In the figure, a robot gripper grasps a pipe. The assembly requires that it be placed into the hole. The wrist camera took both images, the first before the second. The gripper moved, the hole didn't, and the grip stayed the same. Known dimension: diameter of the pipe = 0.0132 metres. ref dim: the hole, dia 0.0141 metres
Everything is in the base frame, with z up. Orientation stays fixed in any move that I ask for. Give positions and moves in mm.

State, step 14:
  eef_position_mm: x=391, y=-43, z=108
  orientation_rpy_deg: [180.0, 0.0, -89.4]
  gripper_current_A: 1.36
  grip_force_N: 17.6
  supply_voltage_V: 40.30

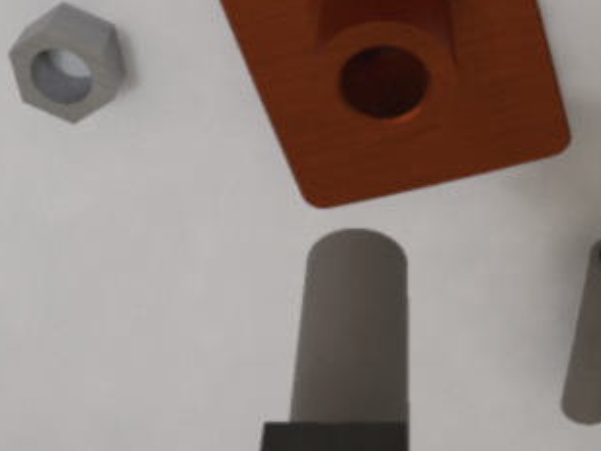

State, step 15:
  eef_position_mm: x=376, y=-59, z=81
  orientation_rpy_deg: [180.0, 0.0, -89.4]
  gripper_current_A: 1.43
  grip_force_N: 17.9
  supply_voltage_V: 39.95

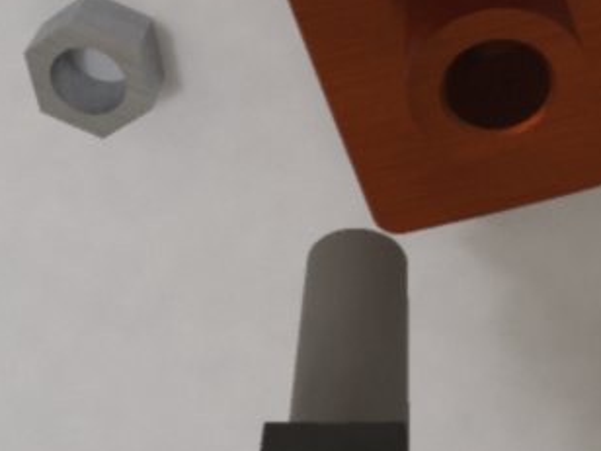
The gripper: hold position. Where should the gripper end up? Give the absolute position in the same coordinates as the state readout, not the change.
x=376, y=-59, z=81

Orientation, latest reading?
[180.0, 0.0, -89.4]
